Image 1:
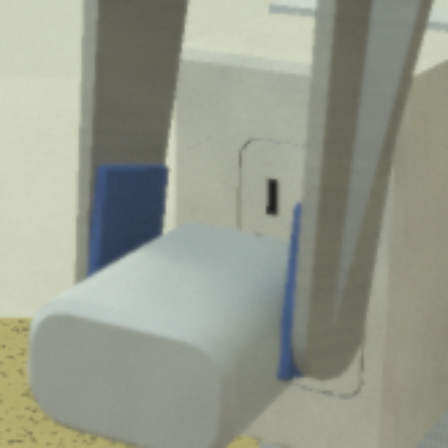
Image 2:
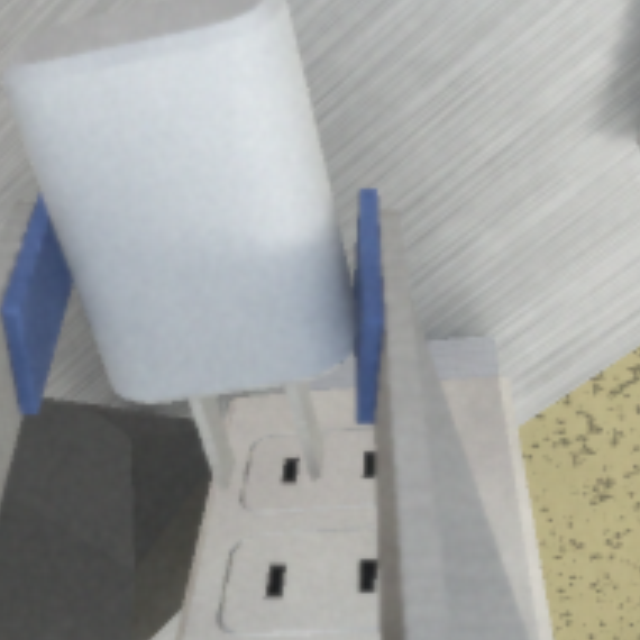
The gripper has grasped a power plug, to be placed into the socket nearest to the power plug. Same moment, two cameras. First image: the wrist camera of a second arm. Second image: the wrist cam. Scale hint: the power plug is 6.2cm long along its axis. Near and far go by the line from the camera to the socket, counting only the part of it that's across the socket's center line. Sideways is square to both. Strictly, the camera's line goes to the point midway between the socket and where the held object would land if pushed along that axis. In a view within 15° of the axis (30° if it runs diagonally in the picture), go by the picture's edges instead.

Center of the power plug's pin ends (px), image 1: (291, 256)
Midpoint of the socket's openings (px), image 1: (302, 202)
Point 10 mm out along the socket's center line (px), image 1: (278, 217)
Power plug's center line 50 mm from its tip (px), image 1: (163, 353)
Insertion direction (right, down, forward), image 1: [0.48, -0.27, 0.84]
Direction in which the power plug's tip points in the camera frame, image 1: [0.40, -0.25, 0.88]
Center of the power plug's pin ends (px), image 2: (272, 472)
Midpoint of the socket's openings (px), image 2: (321, 578)
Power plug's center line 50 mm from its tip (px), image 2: (169, 125)
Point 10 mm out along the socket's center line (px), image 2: (311, 519)
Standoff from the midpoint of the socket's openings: 15 mm
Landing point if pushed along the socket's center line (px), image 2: (288, 557)
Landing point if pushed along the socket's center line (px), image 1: (326, 232)
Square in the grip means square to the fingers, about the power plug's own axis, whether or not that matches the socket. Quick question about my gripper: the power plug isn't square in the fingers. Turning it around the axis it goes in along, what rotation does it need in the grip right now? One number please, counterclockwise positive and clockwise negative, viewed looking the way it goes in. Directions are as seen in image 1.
5°
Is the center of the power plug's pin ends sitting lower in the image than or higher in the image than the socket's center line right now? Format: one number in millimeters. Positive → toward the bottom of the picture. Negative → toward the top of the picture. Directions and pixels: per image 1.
7
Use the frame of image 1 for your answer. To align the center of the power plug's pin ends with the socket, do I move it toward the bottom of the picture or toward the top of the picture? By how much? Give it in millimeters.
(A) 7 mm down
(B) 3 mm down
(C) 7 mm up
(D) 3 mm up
C
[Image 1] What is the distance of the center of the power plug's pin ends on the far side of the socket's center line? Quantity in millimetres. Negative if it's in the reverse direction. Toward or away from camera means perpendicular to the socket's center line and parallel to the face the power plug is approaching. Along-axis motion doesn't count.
-1
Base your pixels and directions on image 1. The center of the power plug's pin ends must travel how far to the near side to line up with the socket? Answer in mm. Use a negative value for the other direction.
-1
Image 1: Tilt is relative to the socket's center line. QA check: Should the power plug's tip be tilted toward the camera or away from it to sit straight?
The tip should be tilted 5° toward the camera.
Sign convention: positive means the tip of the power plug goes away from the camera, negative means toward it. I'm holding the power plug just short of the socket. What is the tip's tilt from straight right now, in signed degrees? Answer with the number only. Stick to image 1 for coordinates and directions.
5
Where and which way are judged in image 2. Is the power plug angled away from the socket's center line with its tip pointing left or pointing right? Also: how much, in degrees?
Right, 5 degrees
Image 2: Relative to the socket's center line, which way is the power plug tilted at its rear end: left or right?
Left
